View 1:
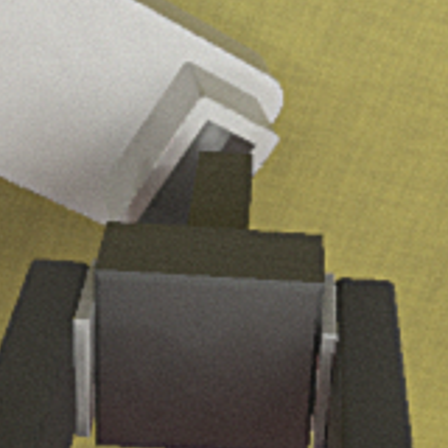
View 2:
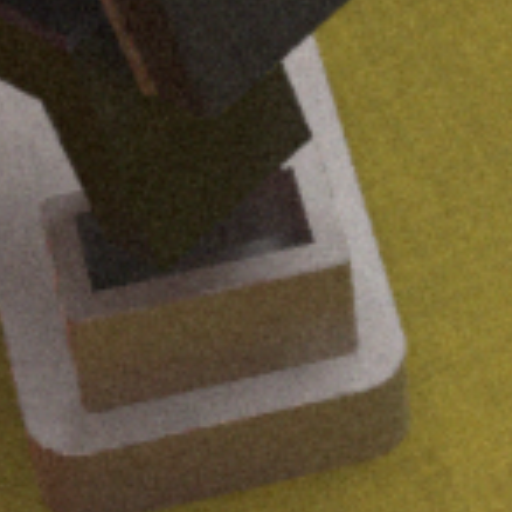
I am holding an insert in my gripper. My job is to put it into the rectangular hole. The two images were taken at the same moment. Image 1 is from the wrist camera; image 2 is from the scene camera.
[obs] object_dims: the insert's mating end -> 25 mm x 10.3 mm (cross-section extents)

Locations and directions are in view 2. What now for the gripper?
Tilt the insert's tail end 12 degrees right and 10 degrees to the near side, pivoting on its tip. Turn it 32 degrees clockwise, as seen from its tail end. Move the insert 2.9 mm left and 3.0 mm to the far side. Then slide it straight in.
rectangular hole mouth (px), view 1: (195, 185)
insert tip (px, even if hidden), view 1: (224, 204)
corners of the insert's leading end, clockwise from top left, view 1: (206, 153), (247, 155), (242, 254), (202, 251)
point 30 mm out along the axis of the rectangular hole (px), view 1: (225, 267)
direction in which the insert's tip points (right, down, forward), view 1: [0.02, -0.40, 0.92]
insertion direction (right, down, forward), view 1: [-0.25, -0.35, 0.90]
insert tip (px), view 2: (213, 196)
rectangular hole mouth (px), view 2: (193, 228)
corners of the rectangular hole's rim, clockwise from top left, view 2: (72, 214), (292, 165), (314, 242), (92, 293)
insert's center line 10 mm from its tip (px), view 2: (186, 135)
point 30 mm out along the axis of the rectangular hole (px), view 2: (169, 65)
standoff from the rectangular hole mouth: 9.2 mm
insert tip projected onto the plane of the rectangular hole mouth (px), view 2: (220, 244)
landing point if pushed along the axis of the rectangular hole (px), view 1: (215, 181)
